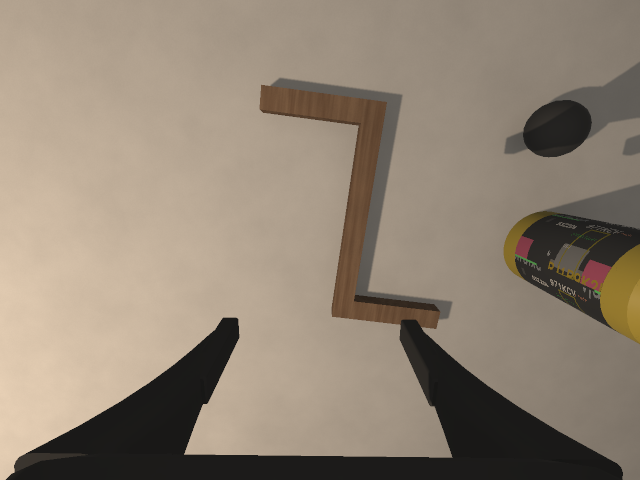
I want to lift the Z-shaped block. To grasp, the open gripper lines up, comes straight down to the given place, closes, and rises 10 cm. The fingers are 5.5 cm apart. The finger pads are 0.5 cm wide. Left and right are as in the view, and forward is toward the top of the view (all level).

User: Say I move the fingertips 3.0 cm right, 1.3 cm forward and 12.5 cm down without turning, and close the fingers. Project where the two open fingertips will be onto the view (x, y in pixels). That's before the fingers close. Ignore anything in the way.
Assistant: [324, 223] and [398, 224]

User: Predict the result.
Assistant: The fingers miss it, and close on air.
